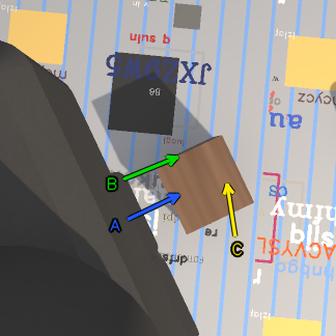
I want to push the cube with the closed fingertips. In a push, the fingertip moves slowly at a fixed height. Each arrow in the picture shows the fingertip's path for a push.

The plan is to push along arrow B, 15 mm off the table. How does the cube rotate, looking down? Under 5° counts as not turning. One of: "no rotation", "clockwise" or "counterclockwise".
clockwise
